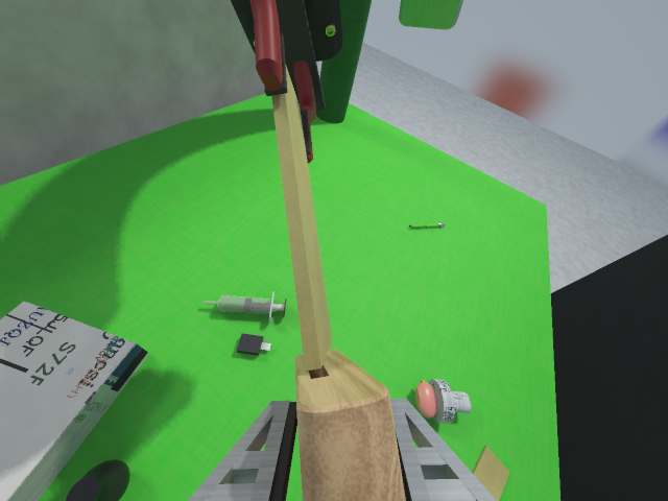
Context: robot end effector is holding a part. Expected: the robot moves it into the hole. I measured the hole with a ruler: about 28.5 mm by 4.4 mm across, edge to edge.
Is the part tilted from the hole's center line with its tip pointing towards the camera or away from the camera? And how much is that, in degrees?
away, 6°
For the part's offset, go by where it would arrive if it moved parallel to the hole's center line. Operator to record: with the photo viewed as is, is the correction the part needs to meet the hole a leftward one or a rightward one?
Leftward
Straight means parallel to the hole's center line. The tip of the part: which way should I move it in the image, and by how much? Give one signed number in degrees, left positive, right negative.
2°
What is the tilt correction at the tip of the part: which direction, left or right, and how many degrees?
Left, 2°
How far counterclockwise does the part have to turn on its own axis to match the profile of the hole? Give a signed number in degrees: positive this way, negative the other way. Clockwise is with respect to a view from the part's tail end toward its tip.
+15
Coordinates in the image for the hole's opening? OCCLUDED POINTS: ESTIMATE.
(315, 365)
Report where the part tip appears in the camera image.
(321, 353)
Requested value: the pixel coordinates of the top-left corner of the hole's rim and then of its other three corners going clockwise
(305, 358), (318, 356), (329, 375), (310, 379)
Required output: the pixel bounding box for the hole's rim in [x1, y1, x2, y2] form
[305, 356, 329, 379]
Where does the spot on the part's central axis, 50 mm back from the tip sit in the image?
(300, 195)
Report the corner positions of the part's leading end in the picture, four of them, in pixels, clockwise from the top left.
(321, 342), (332, 341), (321, 369), (305, 371)
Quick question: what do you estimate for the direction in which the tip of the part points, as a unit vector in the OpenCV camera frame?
[0.15, 0.98, -0.15]
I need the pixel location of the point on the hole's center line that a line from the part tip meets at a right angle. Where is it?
(314, 356)
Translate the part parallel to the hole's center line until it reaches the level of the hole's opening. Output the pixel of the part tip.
(322, 362)
